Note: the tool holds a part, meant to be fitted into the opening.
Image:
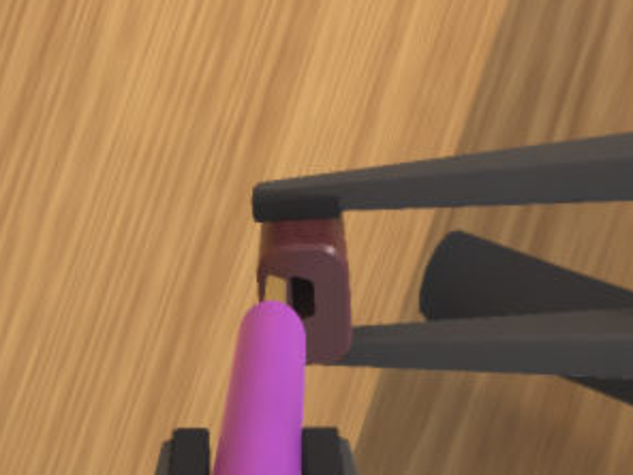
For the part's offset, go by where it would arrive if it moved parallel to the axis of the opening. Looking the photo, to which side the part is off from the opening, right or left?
Left
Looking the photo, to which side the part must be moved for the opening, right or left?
Right
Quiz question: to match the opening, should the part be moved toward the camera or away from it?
Away from it
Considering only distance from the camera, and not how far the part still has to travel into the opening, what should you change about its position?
Move it farther from the camera
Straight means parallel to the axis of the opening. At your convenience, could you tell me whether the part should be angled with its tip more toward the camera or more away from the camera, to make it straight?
Toward
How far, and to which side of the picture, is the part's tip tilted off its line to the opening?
1.6° to the right
